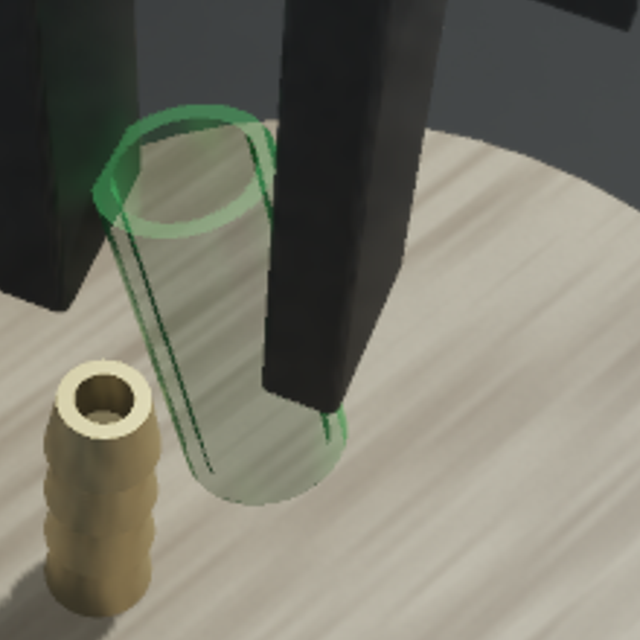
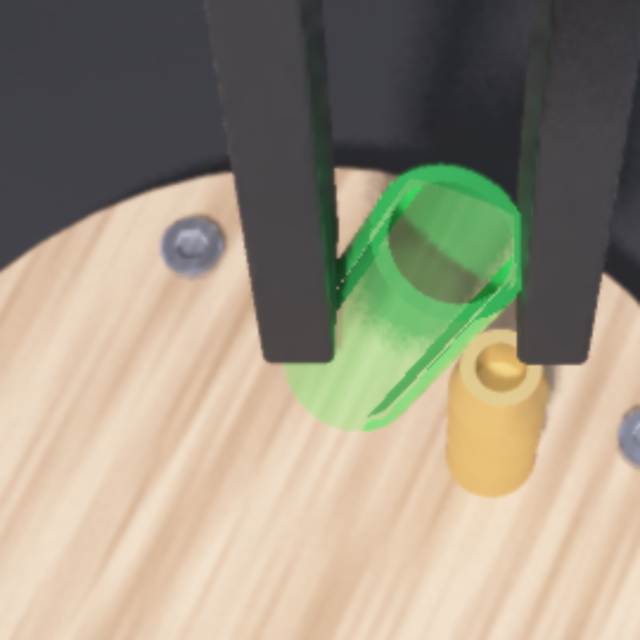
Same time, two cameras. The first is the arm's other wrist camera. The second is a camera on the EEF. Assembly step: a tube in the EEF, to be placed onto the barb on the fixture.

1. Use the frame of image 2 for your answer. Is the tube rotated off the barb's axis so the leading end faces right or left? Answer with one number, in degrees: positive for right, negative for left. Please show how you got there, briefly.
Leading end at (352, 364)
20 mm back along its center line: (421, 279)
If it were straight, that would be at (342, 274)
The difference has a component of 78.5 px right
At about 13.59 px/mm, that's 78.5 / 13.59 = 5.8 mm
Its tail end leans asin(5.8 / 20) = 17° that way, so its leading end points left
Answer: -17

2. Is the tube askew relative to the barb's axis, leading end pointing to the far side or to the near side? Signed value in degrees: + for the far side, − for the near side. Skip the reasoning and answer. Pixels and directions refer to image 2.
0

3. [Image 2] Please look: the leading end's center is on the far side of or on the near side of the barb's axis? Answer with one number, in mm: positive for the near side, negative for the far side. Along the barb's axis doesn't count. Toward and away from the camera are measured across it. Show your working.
Image 2: leading end at (352, 364), barb at (501, 367)
Image 1: leading end at (267, 440), barb at (104, 398)
Let g be the gap along the axis, d the offset away from image 2's camera, and s the offset to the right in image 2
s ≈ -12.5 mm
In image 2 it looks -1.3 mm out along the axis: 0.33 g + 0.94 d + 0.11 s = -1.3
In image 1 it looks -2.6 mm out along the axis: 0.56 g - 0.77 d + 0.32 s = -2.6
Solving: g = 1.8 mm, d = -0.5 mm
Answer: 0.5
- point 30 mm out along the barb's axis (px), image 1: (114, 127)
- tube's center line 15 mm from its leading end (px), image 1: (224, 301)
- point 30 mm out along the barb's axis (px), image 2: (517, 224)
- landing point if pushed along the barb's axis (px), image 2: (353, 371)
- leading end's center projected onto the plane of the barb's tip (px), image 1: (264, 454)

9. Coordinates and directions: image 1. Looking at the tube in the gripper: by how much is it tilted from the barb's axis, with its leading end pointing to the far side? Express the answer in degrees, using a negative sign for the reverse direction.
-5

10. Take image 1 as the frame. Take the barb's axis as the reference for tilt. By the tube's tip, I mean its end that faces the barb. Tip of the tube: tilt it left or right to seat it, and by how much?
Left by 16°

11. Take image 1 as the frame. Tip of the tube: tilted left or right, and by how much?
Right by 16°
